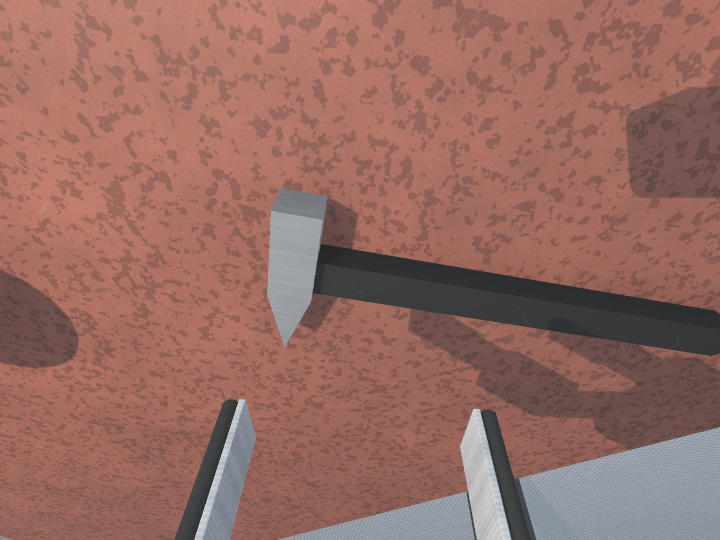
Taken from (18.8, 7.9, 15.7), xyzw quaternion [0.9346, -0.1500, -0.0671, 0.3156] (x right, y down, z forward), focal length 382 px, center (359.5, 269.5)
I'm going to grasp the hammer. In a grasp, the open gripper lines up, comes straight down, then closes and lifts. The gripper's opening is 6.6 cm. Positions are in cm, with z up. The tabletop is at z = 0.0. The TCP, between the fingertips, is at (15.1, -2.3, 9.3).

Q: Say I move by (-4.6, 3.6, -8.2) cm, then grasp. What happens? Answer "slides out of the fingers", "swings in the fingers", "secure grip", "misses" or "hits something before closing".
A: hits something before closing

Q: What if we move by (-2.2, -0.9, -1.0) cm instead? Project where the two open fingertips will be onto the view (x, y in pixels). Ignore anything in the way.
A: (215, 415) and (401, 422)

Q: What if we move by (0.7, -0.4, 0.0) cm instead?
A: (277, 422) and (490, 430)

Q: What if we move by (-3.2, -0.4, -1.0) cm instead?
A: (184, 412) and (371, 419)
